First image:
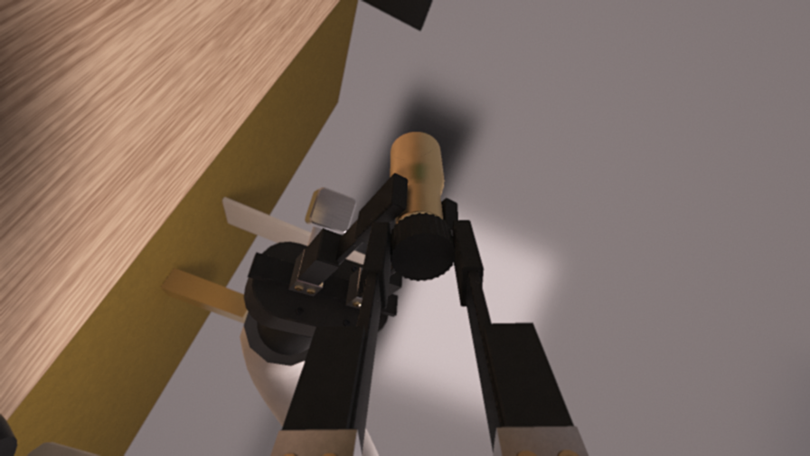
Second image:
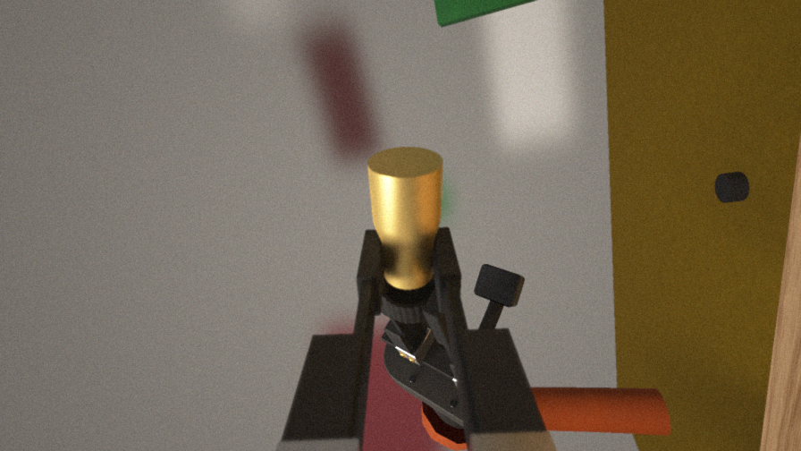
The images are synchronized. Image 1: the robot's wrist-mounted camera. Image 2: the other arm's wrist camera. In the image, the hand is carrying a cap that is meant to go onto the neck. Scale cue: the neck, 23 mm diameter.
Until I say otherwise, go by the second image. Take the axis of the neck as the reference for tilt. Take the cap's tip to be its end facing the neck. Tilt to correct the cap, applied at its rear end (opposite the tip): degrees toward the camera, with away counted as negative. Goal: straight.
11°
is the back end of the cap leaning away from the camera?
yes
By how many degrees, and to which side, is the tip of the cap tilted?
3° to the left
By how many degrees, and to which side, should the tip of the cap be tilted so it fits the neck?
3° to the right
